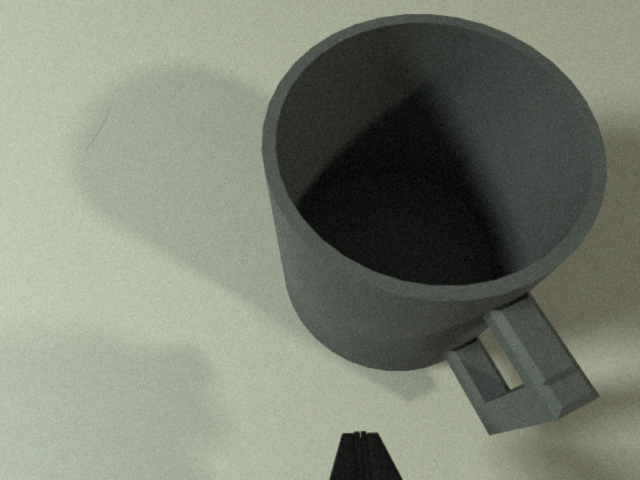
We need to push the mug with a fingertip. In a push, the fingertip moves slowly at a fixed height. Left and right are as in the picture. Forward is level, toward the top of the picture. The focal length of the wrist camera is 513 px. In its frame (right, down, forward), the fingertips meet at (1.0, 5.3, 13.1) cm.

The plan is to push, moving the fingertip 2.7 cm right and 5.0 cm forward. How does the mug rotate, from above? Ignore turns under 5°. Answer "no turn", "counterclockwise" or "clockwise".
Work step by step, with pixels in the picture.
The push goes from (359, 447) to (444, 264).
In the picture, it goes mostly up.
The center of mass is at (411, 238). Projected to the push's height, it's at (419, 217).
The push's line passes right of the center of mass.
Pushing up, right of the center of mass, turns it counterclockwise.
Answer: counterclockwise
